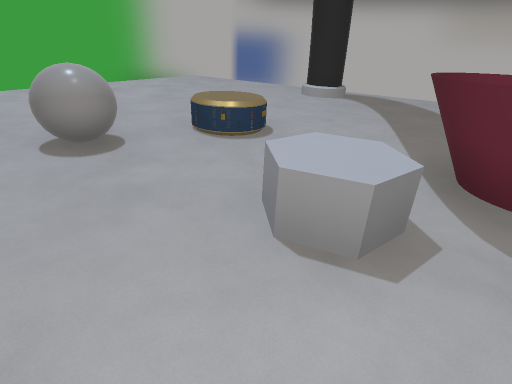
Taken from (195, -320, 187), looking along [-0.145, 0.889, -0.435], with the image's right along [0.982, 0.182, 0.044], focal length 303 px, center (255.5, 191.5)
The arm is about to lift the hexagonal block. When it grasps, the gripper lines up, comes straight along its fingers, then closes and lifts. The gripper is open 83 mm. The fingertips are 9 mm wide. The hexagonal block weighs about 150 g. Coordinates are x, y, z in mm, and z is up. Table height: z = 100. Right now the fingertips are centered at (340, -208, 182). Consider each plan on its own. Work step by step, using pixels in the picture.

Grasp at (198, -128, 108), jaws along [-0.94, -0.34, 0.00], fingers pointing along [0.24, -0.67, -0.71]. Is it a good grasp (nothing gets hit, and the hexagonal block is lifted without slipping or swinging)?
Open fingertips: (246, 180) and (364, 177)
Their height above the table: 8 mm
Way in: clear.
The fingers overlap it by 13 mm from their tips.
They meet a corner or a slope.
That's too steep for friction to hold.
Answer: No

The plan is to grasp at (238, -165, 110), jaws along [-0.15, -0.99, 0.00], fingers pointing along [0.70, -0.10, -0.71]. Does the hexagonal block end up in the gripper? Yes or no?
Open fingertips: (381, 253) and (377, 181)
Their height above the table: 10 mm
Way in: clear.
The fingers overlap it by 44 mm from their tips.
Width at the pads: 73 mm
Once gripped, the pads press on it head-on.
Weight: about 150 g
Center of mass: (332, 185)
The pads can hold that.
Answer: Yes

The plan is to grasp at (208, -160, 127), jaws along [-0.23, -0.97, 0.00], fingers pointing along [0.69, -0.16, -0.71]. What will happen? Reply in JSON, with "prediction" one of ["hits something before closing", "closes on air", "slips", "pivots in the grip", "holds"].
Open fingertips: (306, 202) and (340, 150)
Their height above the table: 27 mm
Way in: clear.
The fingers overlap it by 20 mm from their tips.
Width at the pads: 71 mm
Once gripped, the pads press on it head-on.
Weight: about 150 g
Center of mass: (332, 185)
The pads can hold that.
Answer: {"prediction": "holds"}
